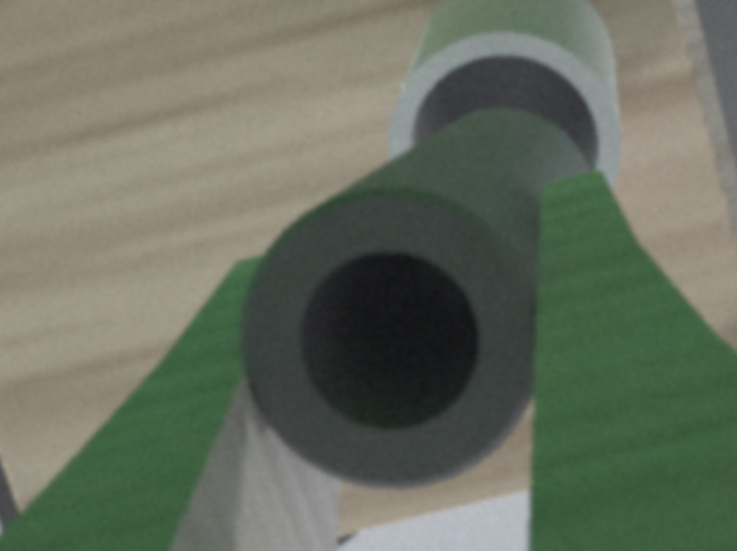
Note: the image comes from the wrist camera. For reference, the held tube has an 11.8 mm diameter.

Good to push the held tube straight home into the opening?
No. Swing the held tube's back end 4° right and 10° away from the camera, pivoting on its tip. Then guide it straight in.
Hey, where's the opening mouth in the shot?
[504, 146]
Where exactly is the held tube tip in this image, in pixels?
[502, 198]
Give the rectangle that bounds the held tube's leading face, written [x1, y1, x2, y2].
[412, 108, 593, 288]
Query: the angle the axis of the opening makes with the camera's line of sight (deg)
15°
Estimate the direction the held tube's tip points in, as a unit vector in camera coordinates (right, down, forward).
[0.06, -0.07, 1.00]
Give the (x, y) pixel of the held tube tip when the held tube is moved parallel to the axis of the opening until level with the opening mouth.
[508, 149]
